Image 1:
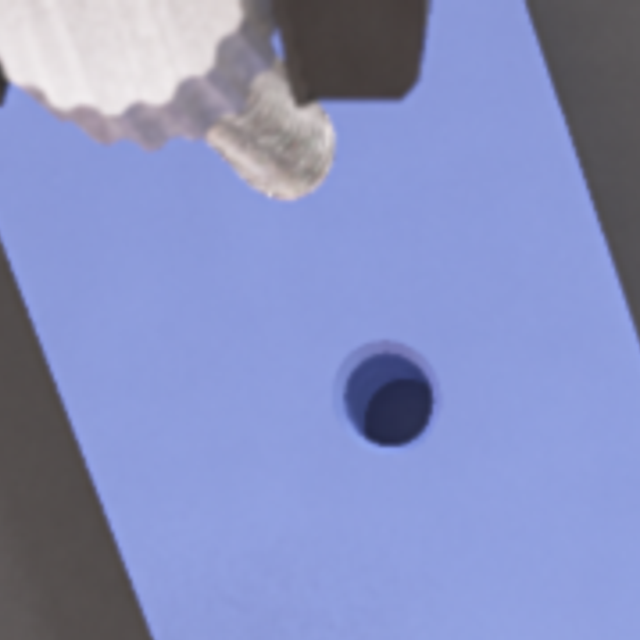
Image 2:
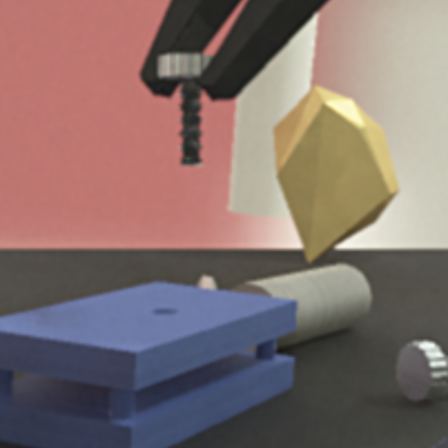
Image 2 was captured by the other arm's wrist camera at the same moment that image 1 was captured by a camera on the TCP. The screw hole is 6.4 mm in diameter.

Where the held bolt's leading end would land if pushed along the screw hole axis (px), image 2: [182, 309]
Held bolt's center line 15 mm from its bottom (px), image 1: [186, 38]
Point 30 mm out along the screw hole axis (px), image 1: [283, 267]
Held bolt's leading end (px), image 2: [191, 166]
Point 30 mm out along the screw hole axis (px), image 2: [169, 181]
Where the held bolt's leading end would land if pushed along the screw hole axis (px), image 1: [401, 317]
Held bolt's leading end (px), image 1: [286, 146]
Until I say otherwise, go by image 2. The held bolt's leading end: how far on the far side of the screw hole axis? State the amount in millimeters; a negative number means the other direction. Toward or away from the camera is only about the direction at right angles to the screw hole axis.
+2.8
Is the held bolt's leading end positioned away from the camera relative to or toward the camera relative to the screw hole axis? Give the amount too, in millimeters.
Away, 2.8 mm
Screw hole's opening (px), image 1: [386, 397]
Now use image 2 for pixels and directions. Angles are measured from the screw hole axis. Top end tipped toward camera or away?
away
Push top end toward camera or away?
toward
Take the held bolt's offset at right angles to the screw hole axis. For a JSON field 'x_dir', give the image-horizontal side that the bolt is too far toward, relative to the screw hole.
right
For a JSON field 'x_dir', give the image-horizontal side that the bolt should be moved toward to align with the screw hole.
left
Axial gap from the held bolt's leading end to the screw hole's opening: 33.5 mm
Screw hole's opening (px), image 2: [161, 310]
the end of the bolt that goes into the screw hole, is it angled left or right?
right
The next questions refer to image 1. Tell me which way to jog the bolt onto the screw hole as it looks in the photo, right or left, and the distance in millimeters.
Left, 1.3 millimeters
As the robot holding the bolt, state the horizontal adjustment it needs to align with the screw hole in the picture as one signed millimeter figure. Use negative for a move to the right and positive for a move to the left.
+1.3 mm
